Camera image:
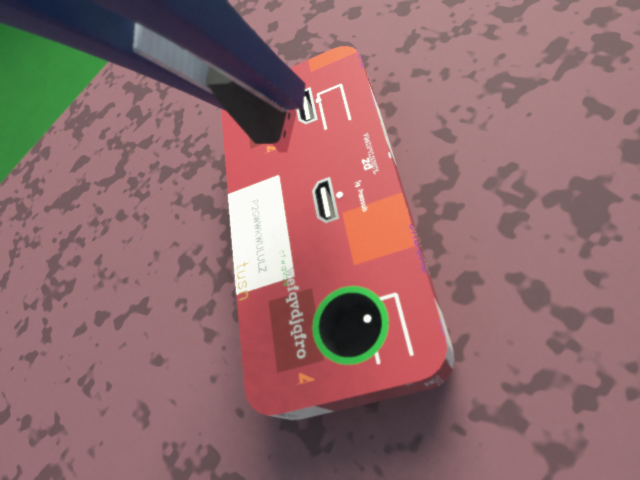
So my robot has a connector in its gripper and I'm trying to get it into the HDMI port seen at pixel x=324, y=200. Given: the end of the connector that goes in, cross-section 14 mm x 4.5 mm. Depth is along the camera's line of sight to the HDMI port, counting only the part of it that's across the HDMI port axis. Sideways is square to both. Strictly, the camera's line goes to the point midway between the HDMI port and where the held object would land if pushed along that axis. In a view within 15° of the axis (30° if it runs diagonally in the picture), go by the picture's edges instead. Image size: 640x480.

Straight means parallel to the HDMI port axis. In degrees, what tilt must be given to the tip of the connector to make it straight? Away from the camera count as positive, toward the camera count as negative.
-4.1°

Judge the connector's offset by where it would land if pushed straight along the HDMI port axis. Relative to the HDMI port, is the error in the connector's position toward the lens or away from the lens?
Away from the lens

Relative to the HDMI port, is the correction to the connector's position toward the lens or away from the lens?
Toward the lens

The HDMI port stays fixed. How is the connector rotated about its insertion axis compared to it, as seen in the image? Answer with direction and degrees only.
clockwise 23.3 degrees

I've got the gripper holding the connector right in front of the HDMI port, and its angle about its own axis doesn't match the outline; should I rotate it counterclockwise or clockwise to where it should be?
Rotate it 23.3° counterclockwise.
